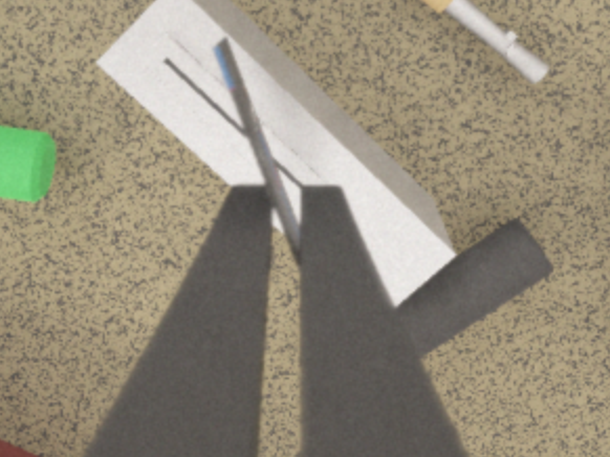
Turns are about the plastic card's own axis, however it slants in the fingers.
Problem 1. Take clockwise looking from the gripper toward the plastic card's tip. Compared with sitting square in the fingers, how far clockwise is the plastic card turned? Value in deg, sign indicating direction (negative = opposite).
-21
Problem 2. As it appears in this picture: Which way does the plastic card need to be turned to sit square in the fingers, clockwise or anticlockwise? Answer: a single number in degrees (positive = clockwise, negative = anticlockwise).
21
